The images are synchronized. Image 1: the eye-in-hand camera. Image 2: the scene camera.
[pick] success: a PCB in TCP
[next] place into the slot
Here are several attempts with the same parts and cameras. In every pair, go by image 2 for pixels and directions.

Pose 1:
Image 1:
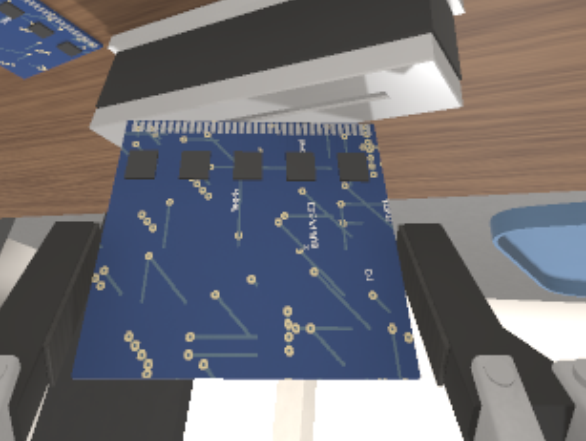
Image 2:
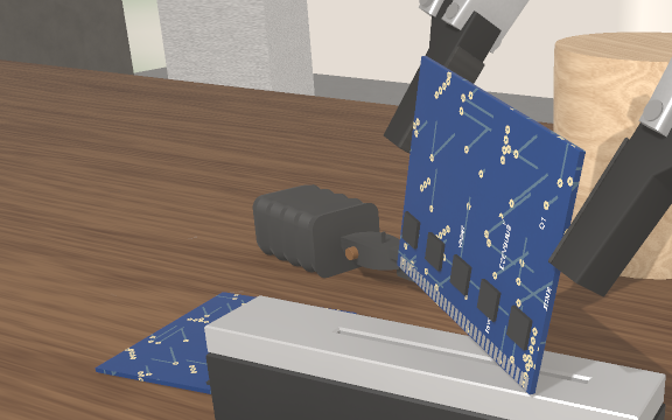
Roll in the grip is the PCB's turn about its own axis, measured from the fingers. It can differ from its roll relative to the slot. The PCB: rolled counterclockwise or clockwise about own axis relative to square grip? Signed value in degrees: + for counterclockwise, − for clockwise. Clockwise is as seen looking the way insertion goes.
-1
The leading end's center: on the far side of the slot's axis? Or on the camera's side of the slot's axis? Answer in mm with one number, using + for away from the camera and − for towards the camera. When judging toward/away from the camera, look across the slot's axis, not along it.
7
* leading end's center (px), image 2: (459, 323)
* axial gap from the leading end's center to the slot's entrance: 5 mm

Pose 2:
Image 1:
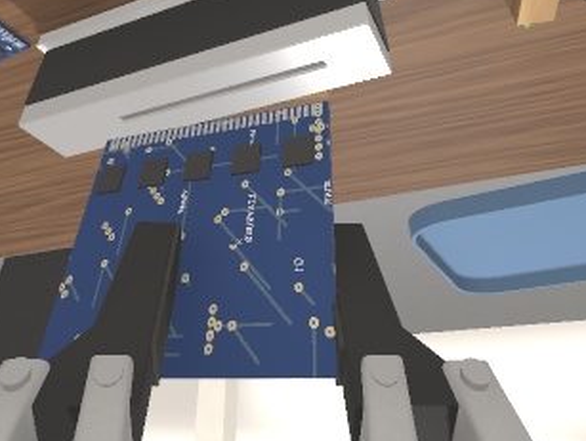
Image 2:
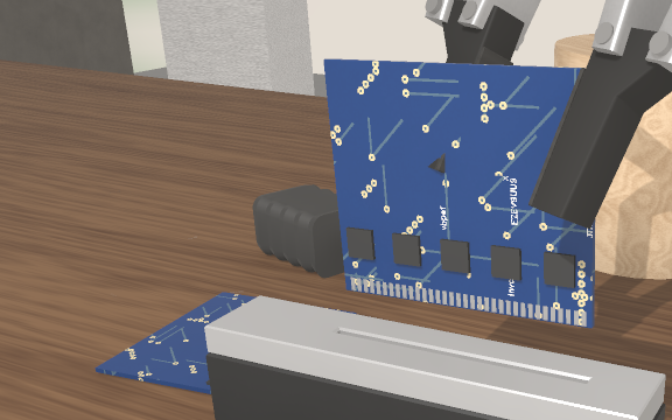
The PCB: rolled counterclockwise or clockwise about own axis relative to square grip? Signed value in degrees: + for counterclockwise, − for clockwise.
24
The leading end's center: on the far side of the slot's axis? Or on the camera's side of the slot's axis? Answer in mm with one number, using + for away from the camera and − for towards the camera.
2
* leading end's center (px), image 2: (463, 307)
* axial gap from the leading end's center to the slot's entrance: 12 mm
